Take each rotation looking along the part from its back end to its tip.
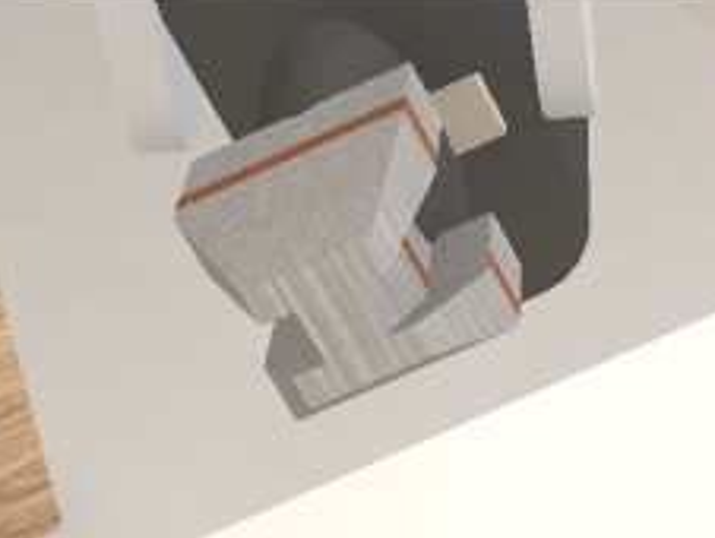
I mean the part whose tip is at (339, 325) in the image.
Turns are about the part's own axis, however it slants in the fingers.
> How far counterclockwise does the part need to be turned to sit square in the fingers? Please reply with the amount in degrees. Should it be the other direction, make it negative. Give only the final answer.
+20
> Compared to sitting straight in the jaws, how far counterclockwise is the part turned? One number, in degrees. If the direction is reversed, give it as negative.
-20
